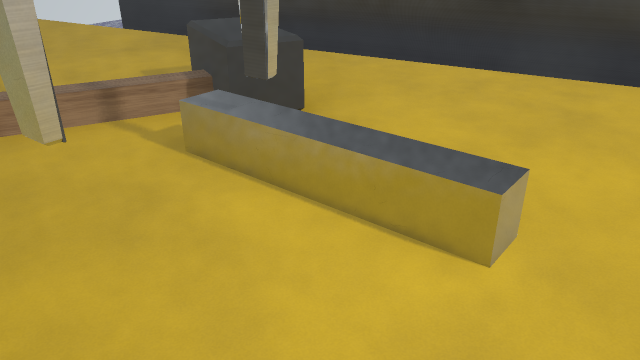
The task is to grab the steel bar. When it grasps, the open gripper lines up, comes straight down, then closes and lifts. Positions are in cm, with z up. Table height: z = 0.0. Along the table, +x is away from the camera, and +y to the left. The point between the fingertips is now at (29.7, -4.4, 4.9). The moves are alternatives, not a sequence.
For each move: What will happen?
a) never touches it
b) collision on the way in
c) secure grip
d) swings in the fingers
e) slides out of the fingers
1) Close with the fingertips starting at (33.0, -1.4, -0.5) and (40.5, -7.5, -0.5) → b
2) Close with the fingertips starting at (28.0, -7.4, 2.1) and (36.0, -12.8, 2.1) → c
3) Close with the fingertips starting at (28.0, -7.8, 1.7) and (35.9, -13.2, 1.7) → c
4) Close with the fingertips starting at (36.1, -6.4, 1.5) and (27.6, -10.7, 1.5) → b
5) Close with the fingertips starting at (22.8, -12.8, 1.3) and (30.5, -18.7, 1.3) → d
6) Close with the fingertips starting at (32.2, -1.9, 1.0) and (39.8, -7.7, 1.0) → d
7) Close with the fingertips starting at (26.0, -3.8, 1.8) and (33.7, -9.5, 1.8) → b
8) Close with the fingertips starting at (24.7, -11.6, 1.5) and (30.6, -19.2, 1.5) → d
